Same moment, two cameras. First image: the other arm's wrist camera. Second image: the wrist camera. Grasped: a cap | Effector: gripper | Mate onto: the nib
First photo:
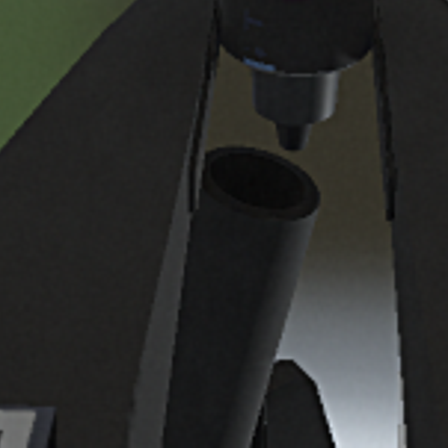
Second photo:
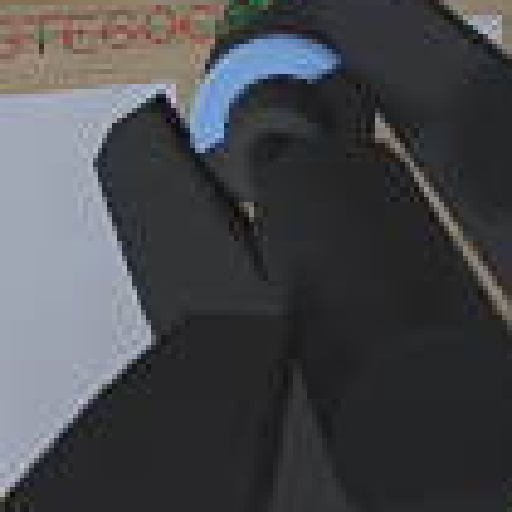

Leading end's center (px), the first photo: [258, 180]
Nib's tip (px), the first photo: [293, 144]
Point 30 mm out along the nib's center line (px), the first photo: [286, 368]
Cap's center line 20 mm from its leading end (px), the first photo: [215, 333]
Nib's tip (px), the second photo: [269, 181]
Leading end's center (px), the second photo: [336, 211]
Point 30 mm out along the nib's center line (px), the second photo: [232, 340]
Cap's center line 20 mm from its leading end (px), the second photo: [373, 289]
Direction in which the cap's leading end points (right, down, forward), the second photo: [-0.20, -0.17, 0.96]
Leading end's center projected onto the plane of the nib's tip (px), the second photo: [337, 203]
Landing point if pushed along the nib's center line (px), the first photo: [258, 166]

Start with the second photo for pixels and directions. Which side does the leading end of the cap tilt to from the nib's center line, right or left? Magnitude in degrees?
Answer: 10° left

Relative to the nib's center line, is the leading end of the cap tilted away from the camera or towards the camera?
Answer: Away

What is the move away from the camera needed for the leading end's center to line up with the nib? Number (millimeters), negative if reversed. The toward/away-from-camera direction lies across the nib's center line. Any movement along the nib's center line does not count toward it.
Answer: -1

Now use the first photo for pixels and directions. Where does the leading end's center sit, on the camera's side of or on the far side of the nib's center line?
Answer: Camera's side
